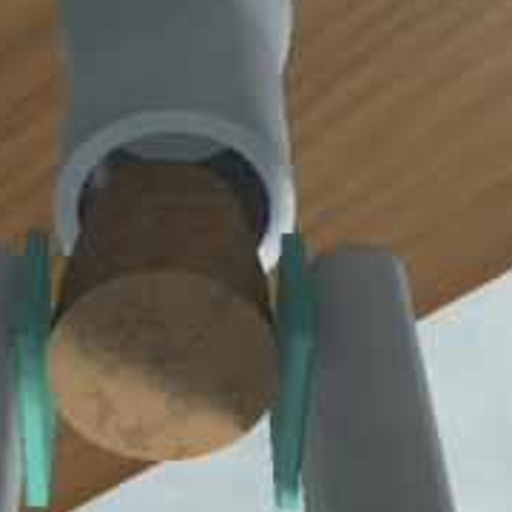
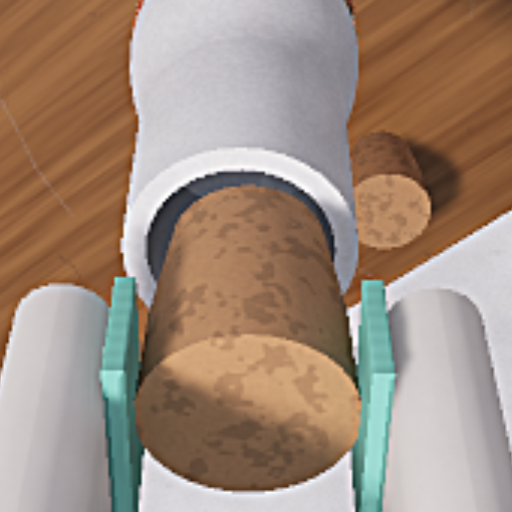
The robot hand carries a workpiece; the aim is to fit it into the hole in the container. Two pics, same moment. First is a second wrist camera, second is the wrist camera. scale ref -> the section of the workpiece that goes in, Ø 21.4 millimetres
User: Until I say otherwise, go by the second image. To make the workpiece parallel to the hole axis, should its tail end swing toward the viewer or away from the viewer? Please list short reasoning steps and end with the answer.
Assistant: If it were straight, the workpiece would be seen about 34° from end-on
It's seen about 39° from end-on
Its tail end leans 39 - 34 = 5° away from the viewer, so its leading end points toward the viewer
Final answer: Toward
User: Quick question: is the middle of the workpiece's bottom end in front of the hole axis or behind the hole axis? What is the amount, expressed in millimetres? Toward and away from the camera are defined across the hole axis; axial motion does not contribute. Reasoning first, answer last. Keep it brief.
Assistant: The second image: leading end at (248, 247), hole at (240, 251)
The first image: leading end at (165, 227), hole at (173, 214)
Let g be the gap along the axis, d the offset away from the second image's camera, and s the offset to the right in the second image
s ≈ 0.9 mm
In the second image it looks -0.5 mm out along the axis: 0.56 g + 0.83 d = -0.5
In the first image it looks 1.5 mm out along the axis: 0.58 g - 0.81 d - 0.01 s = 1.5
Solving: g = 0.9 mm, d = -1.2 mm
Final answer: In front, 1.2 mm
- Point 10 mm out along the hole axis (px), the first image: (173, 269)
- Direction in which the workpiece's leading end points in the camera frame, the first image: [0.02, -0.55, 0.83]
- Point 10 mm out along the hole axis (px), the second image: (239, 303)
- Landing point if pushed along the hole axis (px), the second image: (248, 242)
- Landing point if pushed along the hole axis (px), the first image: (165, 222)
